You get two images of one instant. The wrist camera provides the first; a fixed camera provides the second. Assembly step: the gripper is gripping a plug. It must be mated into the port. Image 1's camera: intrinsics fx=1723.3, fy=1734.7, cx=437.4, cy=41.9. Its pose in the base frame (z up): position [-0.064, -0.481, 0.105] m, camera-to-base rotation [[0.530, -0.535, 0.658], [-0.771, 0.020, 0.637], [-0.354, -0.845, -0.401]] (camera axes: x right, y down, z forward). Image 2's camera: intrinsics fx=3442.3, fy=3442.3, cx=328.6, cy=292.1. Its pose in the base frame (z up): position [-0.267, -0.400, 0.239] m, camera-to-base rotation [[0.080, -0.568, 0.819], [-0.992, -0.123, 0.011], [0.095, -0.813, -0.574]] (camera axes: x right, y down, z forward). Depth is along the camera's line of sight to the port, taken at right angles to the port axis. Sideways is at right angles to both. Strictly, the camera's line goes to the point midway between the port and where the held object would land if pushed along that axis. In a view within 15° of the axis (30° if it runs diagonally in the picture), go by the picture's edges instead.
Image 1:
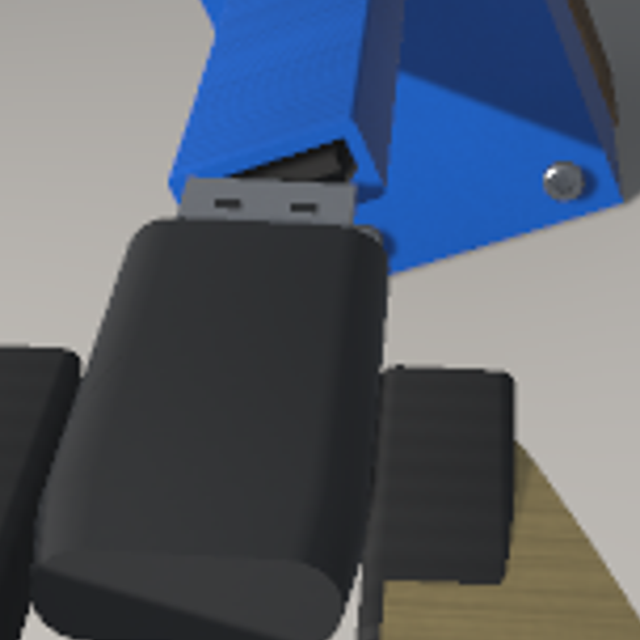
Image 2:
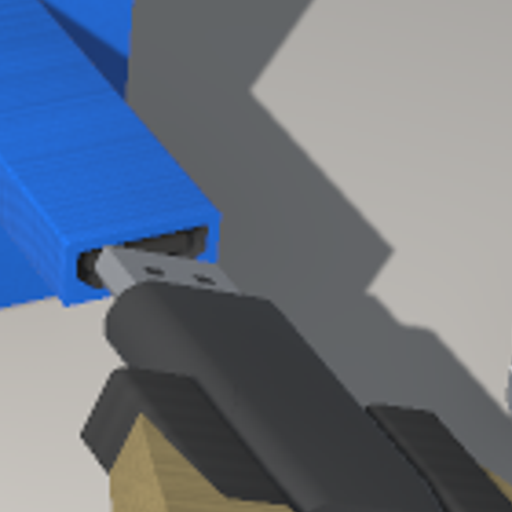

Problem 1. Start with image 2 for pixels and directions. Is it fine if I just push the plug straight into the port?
No. Turn the plug 23.2° counterclockwise, as seen from its rear end. Then guide it straight in.

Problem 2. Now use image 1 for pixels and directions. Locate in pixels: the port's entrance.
(276, 187)

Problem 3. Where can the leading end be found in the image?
(272, 202)

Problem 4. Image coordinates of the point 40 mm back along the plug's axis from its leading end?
(201, 534)

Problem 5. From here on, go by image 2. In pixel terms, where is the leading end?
(151, 271)

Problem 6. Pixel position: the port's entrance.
(142, 258)

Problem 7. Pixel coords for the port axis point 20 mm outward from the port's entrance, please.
(231, 369)

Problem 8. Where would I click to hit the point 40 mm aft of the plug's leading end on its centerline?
(339, 504)

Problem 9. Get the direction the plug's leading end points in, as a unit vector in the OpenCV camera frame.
[-0.47, -0.54, 0.69]

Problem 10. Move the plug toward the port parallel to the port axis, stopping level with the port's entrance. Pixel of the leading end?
(141, 259)

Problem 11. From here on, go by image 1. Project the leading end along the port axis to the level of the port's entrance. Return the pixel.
(275, 188)
